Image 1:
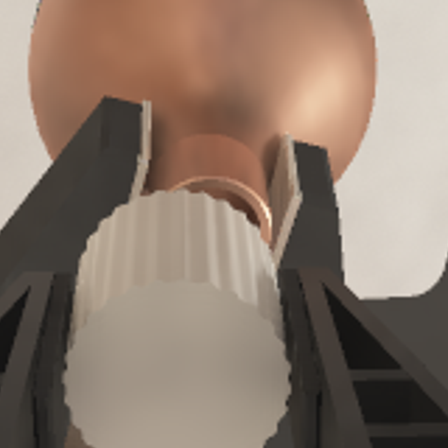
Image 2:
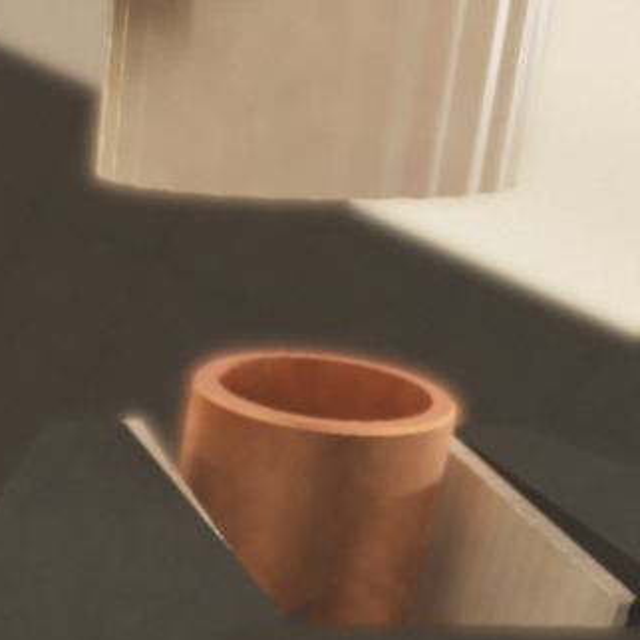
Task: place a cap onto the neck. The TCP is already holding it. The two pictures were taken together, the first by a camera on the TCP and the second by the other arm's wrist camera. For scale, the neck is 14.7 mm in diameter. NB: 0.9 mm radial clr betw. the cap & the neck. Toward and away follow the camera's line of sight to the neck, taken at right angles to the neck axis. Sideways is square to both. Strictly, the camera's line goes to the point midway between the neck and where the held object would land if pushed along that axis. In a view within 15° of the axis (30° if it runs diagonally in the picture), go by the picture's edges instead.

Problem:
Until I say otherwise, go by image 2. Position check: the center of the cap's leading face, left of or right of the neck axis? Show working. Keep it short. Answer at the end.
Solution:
Leading end at (300, 177), neck at (322, 387)
Gap along the axis ≈ 12.3 mm
Pushed straight on, it lands at (260, 390)
Its miss has a component of 60.4 px left
Scale that way ≈ 18.13 px/mm
Offset = 60.4 / 18.13 = 3.3 mm
Answer: Left
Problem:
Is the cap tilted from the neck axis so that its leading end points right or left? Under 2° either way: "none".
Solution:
Right
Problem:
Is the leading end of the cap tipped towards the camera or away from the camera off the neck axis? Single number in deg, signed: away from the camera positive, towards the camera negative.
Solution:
-4
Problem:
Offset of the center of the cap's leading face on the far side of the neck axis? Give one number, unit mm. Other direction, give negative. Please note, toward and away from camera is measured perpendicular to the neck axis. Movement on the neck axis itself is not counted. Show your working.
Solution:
Image 2: leading end at (300, 177), neck at (322, 387)
Image 1: leading end at (176, 282), neck at (210, 233)
Let g be the gap along the axis, d the offset away from image 2's camera, and s the offset to the right in image 2
s ≈ -3.3 mm
In image 2 it looks 11.1 mm out along the axis: 0.96 g + 0.29 d + 0.01 s = 11.1
In image 1 it looks 5.2 mm out along the axis: 0.45 g - 0.69 d + 0.57 s = 5.2
Solving: g = 12.3 mm, d = -2.3 mm
Answer: -2.3
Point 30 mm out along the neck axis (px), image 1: (216, 369)
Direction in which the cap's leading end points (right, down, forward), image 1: [0.01, -0.40, 0.92]
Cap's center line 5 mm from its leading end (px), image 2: (312, 81)
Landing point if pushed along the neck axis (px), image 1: (176, 232)
